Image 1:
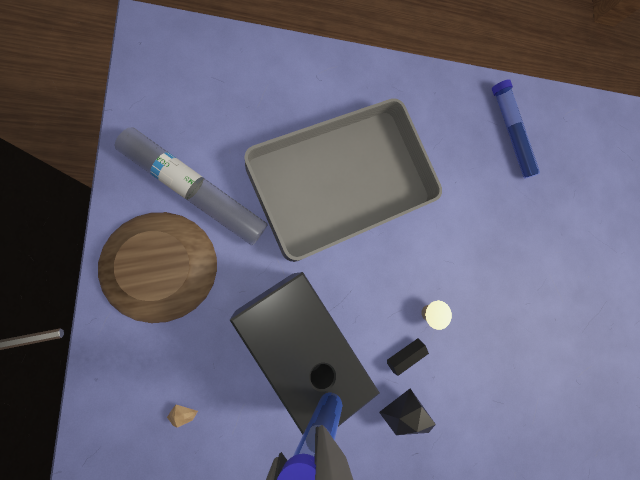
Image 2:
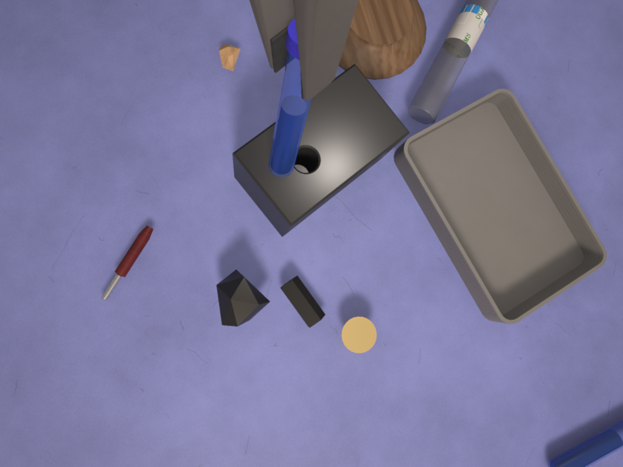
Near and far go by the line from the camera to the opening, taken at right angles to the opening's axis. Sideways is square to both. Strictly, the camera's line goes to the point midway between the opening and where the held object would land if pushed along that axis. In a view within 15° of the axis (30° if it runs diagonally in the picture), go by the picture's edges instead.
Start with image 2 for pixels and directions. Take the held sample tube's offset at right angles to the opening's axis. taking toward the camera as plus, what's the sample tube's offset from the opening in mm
+10.6 mm
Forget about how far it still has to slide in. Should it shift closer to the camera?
No
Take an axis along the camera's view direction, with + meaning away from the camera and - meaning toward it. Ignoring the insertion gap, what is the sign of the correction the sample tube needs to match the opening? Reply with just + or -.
+
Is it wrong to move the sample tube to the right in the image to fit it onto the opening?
No
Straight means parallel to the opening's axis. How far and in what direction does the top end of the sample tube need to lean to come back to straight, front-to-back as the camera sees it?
19° toward the camera
